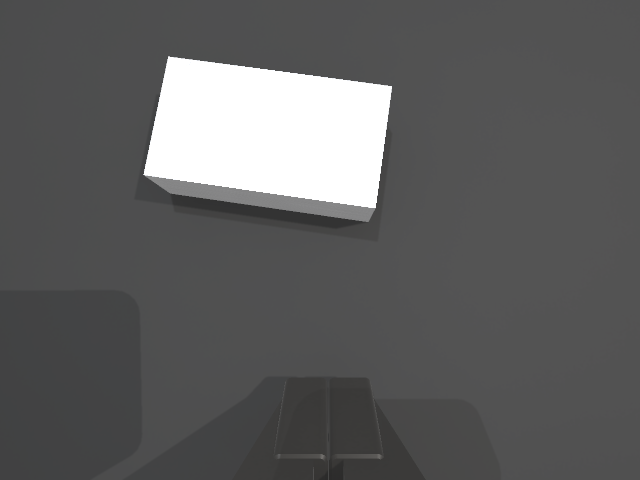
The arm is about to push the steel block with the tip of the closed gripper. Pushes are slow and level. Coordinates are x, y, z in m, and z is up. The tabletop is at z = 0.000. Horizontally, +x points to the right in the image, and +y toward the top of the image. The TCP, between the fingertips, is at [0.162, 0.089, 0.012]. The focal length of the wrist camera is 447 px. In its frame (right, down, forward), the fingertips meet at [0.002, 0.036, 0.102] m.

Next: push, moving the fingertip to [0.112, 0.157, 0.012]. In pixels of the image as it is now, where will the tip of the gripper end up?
[129, 116]

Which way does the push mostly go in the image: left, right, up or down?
up

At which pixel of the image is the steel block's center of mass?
[273, 143]

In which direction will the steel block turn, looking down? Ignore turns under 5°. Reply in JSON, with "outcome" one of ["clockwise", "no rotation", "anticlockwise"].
{"outcome": "clockwise"}

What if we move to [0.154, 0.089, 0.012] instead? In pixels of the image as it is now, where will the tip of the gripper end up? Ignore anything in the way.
[293, 397]
